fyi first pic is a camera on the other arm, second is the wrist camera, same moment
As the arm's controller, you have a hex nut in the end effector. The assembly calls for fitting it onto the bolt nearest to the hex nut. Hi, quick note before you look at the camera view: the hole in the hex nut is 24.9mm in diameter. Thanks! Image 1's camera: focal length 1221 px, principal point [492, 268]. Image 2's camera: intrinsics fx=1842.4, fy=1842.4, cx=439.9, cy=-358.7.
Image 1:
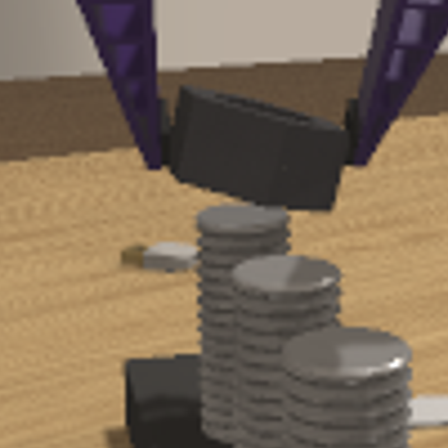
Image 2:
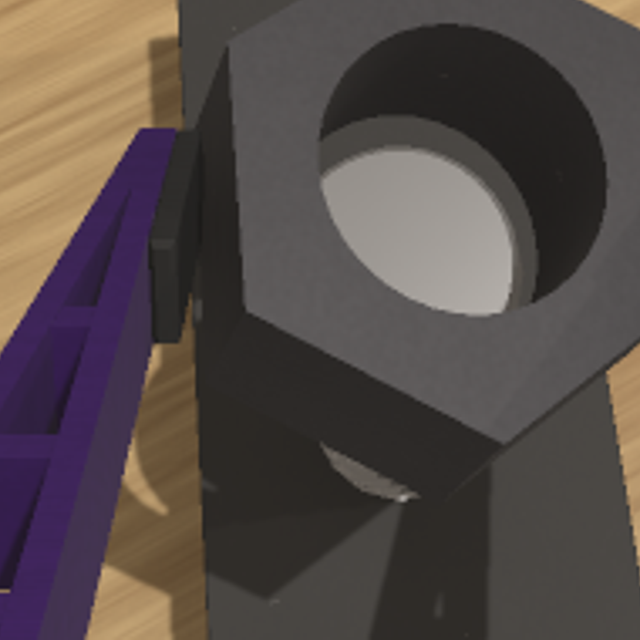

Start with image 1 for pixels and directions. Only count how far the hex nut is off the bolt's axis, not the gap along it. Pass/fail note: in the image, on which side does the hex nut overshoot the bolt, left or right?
Right
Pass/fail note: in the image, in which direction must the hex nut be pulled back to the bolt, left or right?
Left
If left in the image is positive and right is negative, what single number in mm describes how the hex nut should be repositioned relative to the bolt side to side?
+1.0 mm
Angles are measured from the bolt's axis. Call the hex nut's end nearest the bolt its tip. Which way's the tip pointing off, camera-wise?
Toward the camera.
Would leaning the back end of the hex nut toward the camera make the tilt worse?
No
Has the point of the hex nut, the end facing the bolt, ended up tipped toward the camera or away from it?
Toward the camera
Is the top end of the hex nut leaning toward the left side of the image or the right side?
Right side
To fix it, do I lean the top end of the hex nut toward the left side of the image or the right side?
Left side
